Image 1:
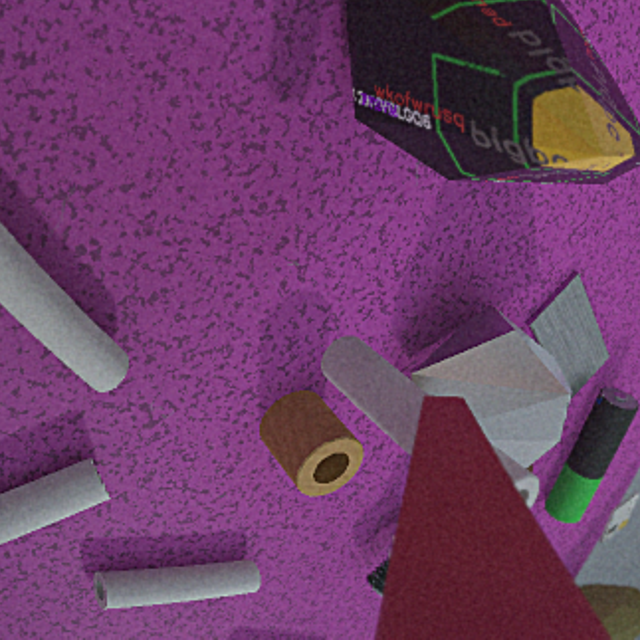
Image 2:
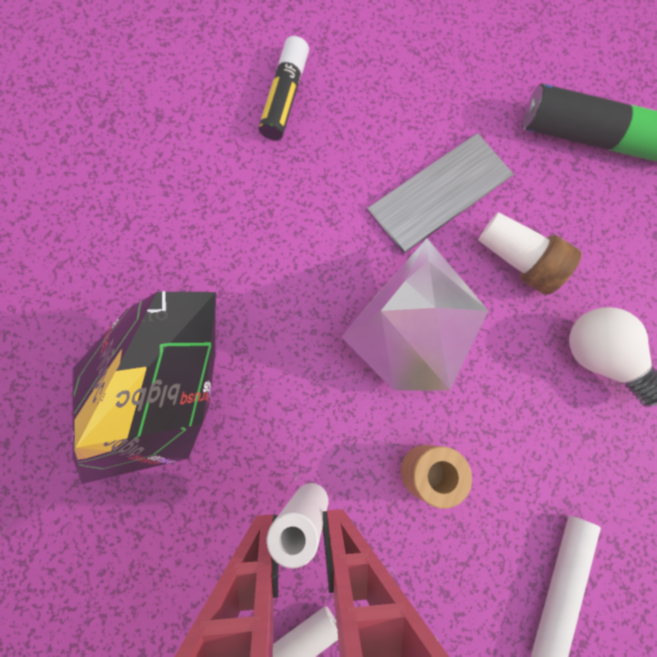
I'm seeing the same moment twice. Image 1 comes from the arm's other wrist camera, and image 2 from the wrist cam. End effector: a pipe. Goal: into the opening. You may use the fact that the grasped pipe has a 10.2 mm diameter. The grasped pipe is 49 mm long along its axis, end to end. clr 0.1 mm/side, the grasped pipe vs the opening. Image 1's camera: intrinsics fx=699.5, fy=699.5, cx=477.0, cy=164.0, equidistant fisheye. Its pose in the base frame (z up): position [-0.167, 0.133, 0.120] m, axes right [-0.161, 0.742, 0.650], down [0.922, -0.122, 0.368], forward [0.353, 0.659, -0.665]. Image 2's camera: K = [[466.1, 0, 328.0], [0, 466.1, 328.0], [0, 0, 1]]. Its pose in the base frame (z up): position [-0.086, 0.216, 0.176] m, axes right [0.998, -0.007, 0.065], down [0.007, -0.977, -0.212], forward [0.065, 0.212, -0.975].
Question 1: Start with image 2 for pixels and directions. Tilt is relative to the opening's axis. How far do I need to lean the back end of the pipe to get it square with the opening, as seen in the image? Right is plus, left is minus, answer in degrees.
6°
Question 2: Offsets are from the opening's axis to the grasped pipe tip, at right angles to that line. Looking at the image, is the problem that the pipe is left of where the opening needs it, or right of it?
It's left of it.
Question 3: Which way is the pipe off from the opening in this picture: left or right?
left
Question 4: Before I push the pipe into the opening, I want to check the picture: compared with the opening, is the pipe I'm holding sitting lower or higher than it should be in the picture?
lower
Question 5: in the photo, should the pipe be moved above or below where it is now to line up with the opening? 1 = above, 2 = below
1
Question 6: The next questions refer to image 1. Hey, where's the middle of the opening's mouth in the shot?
(331, 468)
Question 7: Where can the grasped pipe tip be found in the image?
(343, 358)
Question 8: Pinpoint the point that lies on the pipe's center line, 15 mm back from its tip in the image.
(387, 397)
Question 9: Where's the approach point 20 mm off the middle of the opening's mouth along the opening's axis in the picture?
(378, 522)
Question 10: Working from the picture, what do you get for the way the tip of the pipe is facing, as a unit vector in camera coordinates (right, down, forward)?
[-0.66, -0.27, 0.70]
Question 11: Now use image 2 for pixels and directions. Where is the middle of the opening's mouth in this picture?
(443, 477)
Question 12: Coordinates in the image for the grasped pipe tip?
(311, 501)
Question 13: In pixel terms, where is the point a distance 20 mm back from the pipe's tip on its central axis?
(305, 513)
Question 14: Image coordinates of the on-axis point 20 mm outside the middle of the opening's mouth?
(464, 484)
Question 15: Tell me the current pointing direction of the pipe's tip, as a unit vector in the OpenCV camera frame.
[0.04, 0.20, 0.98]
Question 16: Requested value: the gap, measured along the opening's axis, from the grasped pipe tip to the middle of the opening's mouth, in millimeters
10
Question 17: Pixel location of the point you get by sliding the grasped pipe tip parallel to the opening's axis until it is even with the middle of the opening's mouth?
(310, 496)
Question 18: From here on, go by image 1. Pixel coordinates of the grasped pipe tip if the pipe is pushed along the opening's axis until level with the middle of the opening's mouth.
(319, 332)
